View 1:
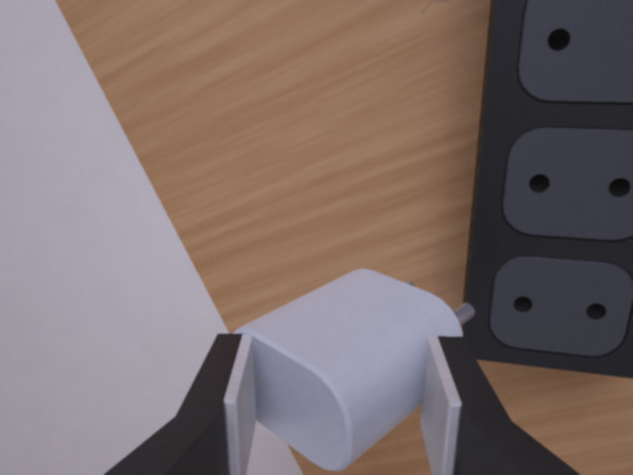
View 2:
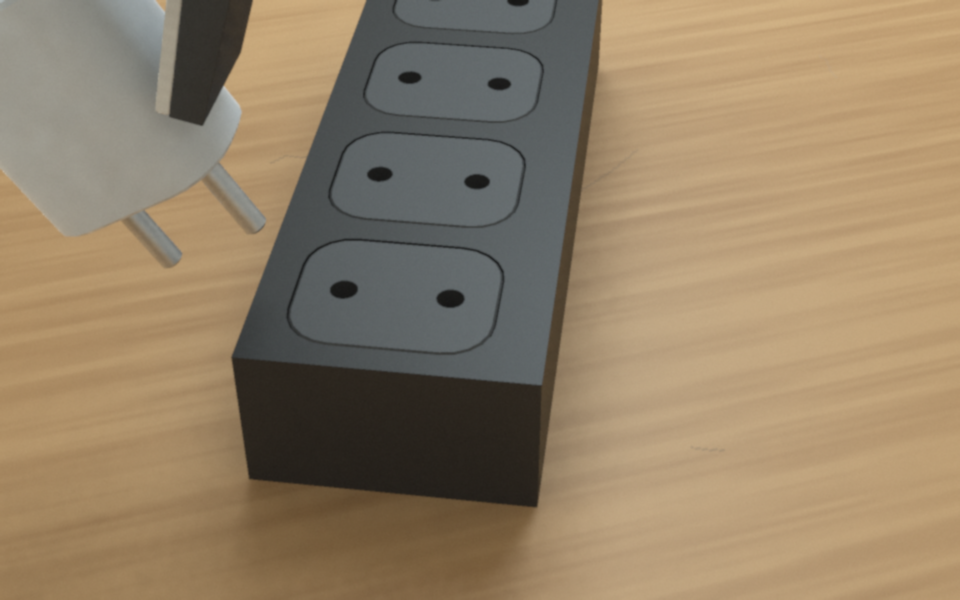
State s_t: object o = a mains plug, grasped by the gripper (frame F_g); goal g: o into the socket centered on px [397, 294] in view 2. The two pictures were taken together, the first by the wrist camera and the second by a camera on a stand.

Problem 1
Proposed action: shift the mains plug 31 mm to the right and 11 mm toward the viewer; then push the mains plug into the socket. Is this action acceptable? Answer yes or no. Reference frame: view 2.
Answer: No. Tilt the mains plug's back end 30° to the right and 7° toward the viewer, pivoting on its tip. Then make that move, and slide it straight in.
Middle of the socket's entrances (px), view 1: [559, 307]
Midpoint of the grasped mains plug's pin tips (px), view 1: [438, 298]
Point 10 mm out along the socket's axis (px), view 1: [564, 325]
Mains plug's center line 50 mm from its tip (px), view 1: [311, 379]
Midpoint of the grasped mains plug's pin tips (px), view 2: [215, 244]
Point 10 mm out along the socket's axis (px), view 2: [394, 249]
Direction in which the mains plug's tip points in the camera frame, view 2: [0.51, 0.68, 0.53]
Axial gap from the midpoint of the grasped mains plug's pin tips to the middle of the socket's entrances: 6 mm
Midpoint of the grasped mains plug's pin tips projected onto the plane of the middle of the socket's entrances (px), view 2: [218, 270]
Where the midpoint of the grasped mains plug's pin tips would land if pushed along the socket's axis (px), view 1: [439, 288]
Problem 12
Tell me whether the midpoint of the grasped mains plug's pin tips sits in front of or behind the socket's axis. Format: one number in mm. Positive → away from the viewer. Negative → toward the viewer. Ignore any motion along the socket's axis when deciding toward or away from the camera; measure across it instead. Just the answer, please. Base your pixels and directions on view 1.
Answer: -9
